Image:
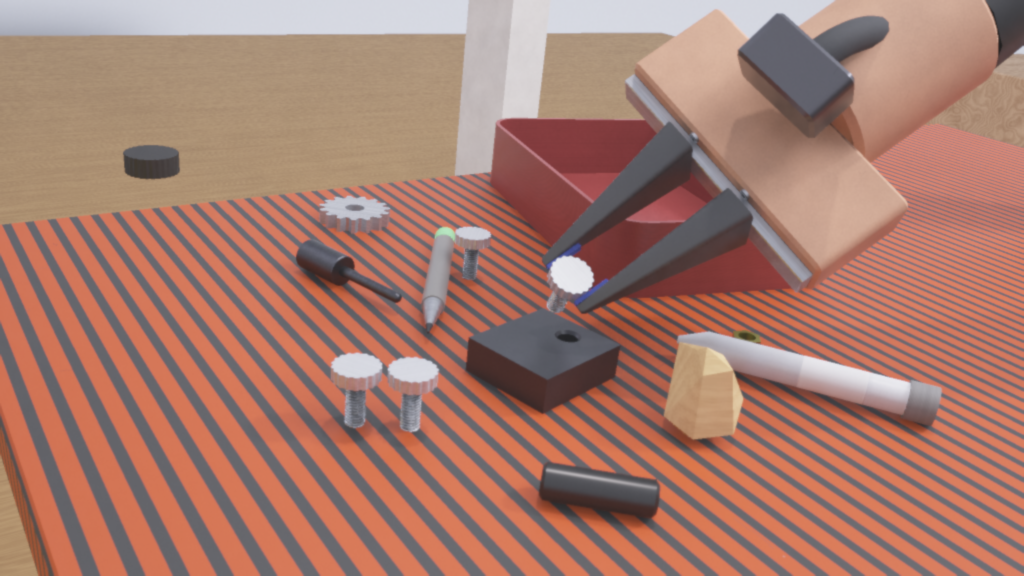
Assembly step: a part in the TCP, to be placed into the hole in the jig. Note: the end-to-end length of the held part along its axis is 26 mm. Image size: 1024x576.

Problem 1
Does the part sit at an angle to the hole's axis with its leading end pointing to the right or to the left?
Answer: left
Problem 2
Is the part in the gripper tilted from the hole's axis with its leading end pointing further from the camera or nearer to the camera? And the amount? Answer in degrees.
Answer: 30° further
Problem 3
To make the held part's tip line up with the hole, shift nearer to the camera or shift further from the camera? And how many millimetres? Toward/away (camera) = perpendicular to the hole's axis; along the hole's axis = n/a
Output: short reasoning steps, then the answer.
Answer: Leading end at [554, 306], hole at [568, 336]
Gap along the axis ≈ 10.4 mm
Pushed straight in, it lands at [552, 326]
Its miss has a component of 7.1 px further from the camera
Scale that way ≈ 0.99 px/mm
Offset = 7.1 / 0.99 = 7.2 mm
Answer: 7.2 mm nearer
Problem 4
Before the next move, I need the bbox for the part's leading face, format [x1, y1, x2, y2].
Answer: [546, 299, 563, 313]
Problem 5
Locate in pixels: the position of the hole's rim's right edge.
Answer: [578, 337]
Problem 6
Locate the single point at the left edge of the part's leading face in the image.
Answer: [546, 303]
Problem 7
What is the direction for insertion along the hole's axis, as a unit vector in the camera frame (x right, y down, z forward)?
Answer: [-0.10, 0.91, 0.41]
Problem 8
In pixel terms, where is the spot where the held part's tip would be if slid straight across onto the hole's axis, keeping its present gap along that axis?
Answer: [571, 315]
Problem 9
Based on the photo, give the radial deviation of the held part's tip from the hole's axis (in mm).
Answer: 10.6
